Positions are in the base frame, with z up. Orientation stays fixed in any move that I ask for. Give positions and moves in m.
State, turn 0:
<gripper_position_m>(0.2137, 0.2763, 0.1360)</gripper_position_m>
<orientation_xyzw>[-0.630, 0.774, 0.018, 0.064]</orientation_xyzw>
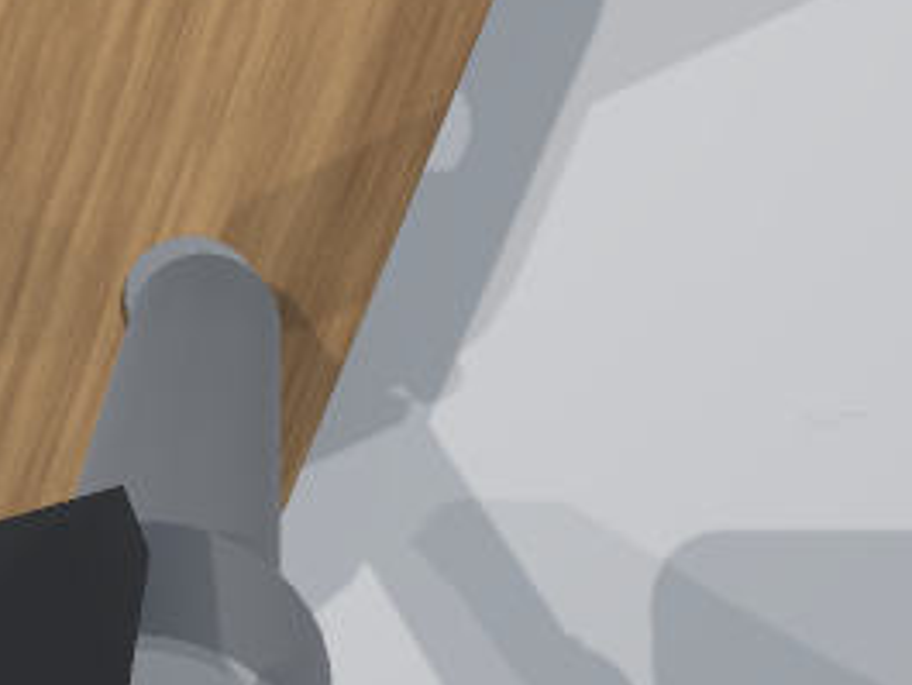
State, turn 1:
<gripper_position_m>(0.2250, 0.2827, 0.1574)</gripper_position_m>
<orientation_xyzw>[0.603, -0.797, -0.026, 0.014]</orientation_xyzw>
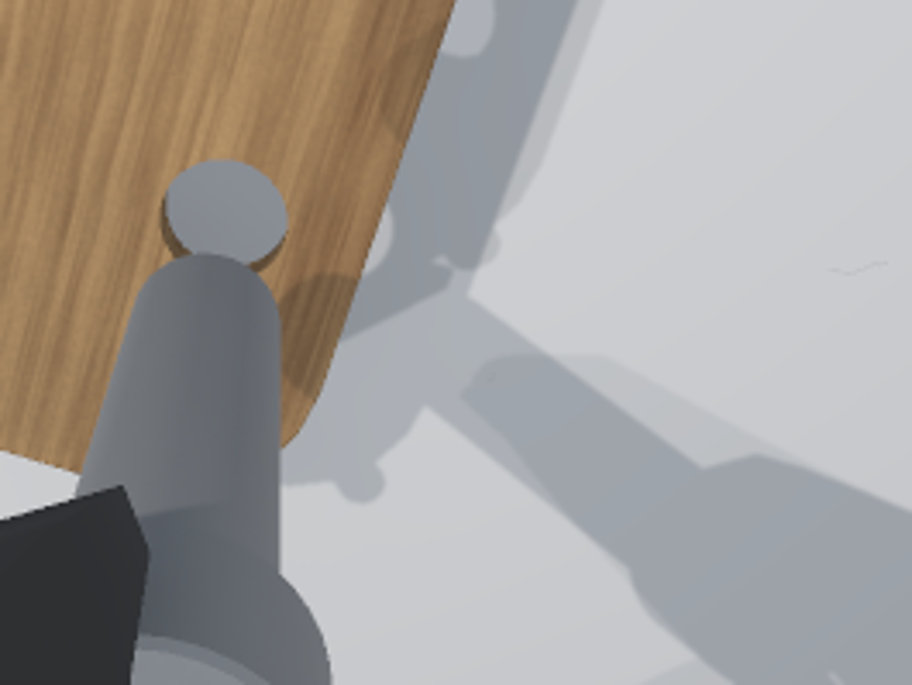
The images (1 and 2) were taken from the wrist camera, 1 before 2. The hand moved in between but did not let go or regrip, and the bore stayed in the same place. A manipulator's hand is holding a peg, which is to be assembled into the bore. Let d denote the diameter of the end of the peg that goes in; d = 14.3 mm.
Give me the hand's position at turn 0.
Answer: (0.2137, 0.2763, 0.1360)
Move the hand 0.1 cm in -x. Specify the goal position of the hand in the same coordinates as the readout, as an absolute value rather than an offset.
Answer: (0.2240, 0.2827, 0.1574)
